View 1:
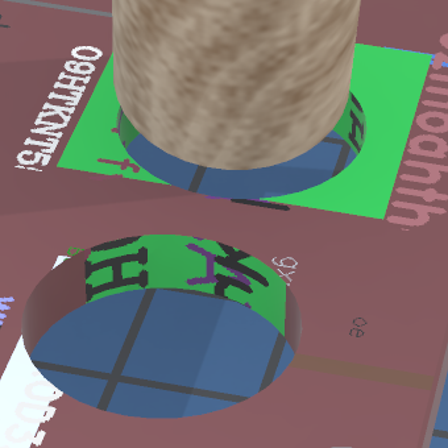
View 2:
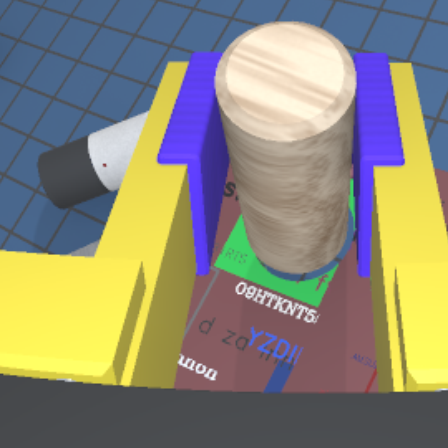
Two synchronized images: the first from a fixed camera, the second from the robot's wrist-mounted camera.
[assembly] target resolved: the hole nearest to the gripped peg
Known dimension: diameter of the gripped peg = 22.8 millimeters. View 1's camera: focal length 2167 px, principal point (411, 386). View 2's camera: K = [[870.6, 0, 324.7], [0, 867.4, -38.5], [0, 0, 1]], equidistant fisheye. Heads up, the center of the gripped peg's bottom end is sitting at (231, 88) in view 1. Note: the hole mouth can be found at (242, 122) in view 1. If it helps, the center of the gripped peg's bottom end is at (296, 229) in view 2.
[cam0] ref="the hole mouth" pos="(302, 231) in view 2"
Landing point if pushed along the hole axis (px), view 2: (302, 236)
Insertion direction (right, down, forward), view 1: [-0.07, 0.73, 0.68]
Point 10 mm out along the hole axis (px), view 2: (289, 214)
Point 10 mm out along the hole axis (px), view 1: (243, 36)
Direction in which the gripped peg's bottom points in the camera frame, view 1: [-0.10, 0.52, 0.85]
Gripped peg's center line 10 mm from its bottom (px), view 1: (235, 20)
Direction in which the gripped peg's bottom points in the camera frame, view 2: [0.00, 0.63, 0.78]
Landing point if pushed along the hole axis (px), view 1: (231, 122)
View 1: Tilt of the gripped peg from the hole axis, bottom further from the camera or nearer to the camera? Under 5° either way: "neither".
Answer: Further
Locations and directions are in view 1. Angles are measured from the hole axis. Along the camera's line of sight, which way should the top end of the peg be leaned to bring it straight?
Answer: Away from the camera
